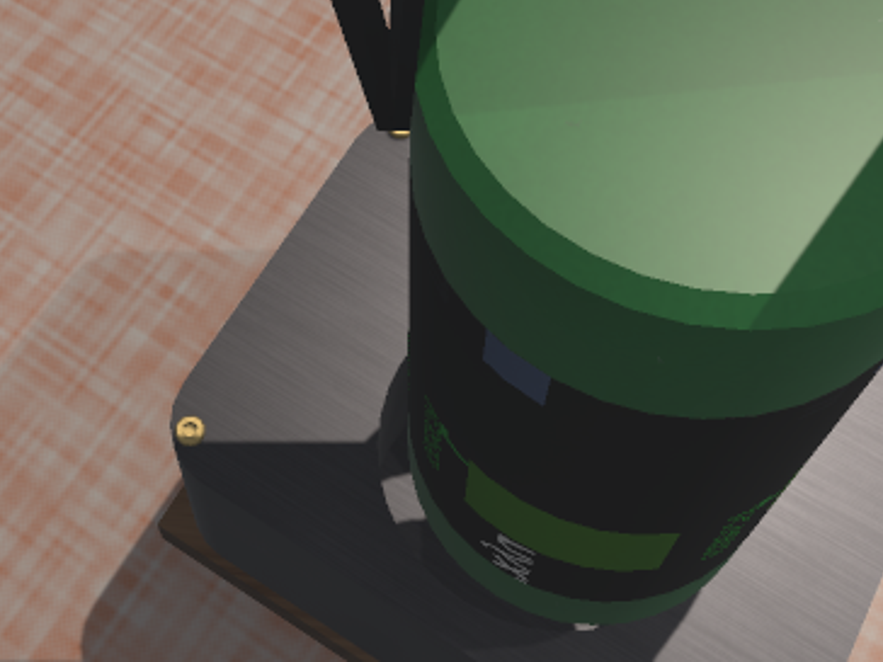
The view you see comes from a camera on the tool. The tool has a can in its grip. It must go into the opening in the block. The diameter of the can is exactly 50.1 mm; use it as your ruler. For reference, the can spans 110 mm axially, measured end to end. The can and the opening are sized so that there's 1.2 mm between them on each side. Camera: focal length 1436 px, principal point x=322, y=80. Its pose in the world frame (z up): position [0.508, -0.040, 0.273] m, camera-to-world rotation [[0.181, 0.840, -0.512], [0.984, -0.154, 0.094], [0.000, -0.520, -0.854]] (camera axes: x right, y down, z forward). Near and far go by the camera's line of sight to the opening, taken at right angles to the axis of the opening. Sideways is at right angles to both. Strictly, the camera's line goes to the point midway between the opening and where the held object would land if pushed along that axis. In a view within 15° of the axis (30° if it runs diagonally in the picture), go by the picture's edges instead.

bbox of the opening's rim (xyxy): [378, 290, 723, 630]
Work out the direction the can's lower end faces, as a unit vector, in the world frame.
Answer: [0.02, 0.05, -1.00]
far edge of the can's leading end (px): x=640, y=317
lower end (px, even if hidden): x=579, y=448
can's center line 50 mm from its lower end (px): x=624, y=315
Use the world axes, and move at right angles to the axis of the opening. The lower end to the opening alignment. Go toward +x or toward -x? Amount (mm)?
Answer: -x, 3 mm
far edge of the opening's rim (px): x=617, y=309
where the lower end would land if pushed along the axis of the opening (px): x=570, y=466
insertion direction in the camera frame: [0.00, 0.52, 0.85]
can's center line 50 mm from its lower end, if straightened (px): x=645, y=318
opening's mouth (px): x=549, y=450
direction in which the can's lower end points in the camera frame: [0.05, 0.53, 0.85]
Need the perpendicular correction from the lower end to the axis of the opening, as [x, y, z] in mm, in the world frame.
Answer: [-3.1, -2.4, 0.0]
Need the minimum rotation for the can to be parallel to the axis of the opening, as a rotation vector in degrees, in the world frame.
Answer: [-3, 1, 0]
